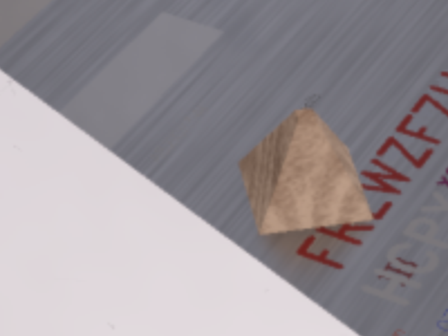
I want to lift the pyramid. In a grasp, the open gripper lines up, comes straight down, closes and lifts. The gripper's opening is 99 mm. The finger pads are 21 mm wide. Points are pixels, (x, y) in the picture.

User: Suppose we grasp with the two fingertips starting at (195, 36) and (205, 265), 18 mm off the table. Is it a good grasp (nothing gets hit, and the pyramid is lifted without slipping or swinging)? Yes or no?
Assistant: No
